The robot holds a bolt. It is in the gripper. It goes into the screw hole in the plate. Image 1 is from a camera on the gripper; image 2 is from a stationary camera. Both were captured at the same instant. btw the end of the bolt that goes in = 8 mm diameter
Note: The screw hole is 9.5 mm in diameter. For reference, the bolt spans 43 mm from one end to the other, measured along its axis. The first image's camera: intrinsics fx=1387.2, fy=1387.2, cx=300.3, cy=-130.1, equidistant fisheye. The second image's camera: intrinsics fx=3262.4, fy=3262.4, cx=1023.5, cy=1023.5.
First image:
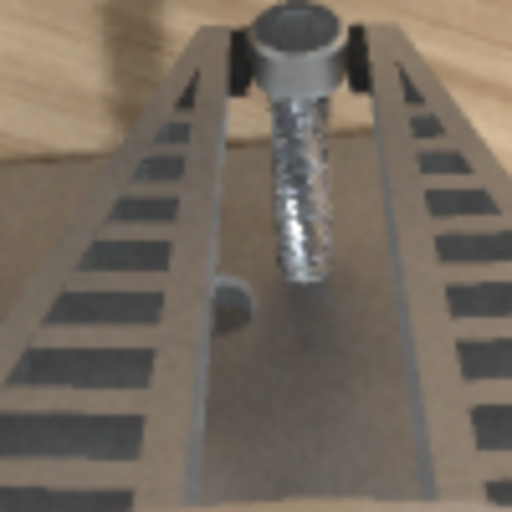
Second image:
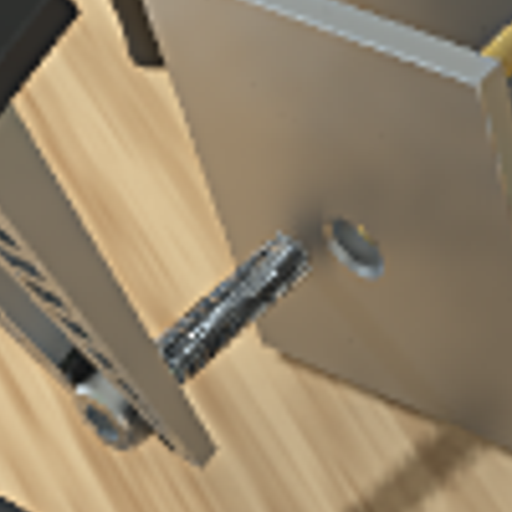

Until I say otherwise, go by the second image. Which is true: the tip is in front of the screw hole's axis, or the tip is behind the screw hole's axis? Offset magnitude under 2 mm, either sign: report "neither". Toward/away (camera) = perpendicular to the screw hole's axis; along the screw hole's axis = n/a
Behind
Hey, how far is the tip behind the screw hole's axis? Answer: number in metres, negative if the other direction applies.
+0.0123
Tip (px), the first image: (303, 264)
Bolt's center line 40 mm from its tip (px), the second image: (117, 409)
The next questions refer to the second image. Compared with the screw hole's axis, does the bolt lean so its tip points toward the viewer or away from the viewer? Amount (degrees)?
Toward, 2°
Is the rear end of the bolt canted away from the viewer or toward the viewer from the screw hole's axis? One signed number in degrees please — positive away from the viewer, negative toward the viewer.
+2
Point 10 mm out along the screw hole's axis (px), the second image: (313, 288)
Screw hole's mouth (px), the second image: (353, 248)
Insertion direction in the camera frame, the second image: [0.52, -0.72, 0.46]
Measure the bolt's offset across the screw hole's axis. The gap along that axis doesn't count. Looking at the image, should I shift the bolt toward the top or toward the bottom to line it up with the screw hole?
Shift it toward the bottom of the image.
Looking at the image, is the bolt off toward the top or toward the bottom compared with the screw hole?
It's off toward the top of the image.
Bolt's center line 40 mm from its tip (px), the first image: (298, 47)
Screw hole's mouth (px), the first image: (218, 304)
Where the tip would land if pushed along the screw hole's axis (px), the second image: (298, 248)
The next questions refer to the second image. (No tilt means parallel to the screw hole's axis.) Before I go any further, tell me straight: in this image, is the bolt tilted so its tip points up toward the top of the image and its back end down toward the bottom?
No
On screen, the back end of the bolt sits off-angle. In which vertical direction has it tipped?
Up
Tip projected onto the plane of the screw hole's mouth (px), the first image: (304, 270)
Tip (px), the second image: (293, 253)
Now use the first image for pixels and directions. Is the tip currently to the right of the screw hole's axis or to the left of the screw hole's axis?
Right
